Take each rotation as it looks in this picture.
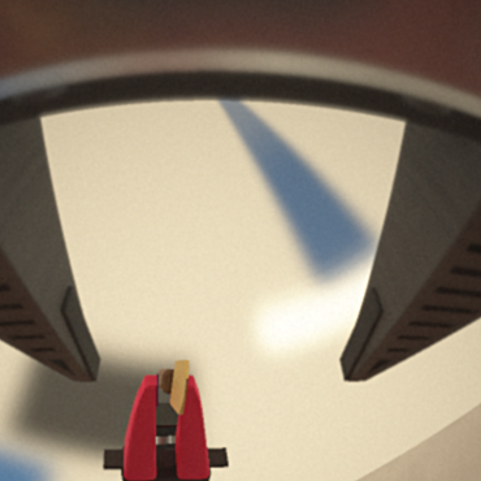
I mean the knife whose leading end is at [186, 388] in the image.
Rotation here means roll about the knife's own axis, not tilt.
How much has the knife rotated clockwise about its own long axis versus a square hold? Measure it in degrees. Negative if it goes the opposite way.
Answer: 7

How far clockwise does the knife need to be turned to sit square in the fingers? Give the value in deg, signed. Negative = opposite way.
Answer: -7
